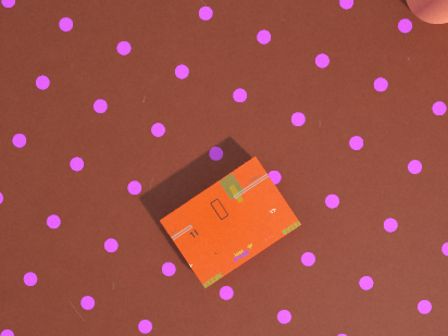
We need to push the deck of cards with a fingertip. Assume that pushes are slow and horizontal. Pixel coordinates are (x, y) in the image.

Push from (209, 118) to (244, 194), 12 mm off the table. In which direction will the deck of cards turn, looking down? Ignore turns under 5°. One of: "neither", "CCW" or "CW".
CW
